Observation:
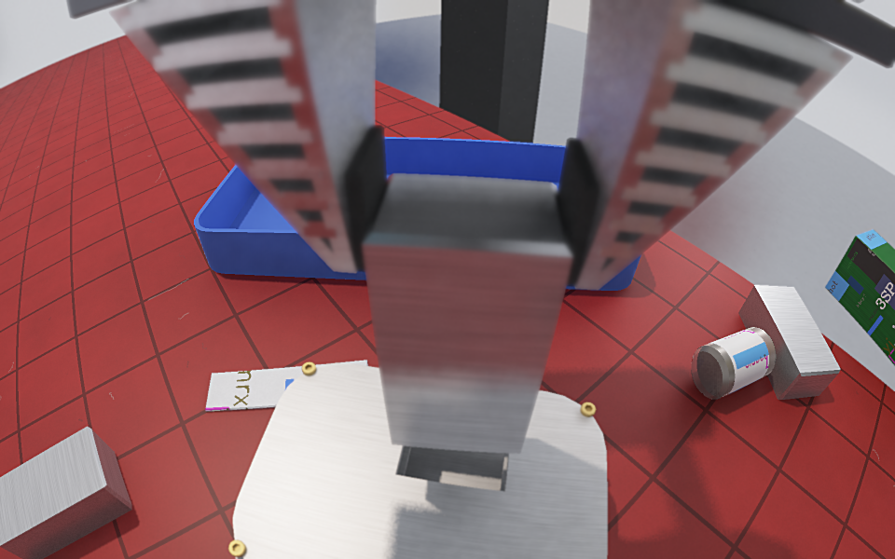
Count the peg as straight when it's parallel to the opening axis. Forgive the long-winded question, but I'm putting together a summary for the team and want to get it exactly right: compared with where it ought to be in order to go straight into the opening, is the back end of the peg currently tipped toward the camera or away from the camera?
Away
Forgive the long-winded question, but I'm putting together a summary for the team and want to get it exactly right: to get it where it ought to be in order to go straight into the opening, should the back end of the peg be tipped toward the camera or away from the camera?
Toward
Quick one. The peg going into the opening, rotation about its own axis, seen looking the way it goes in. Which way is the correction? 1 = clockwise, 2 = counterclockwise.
1
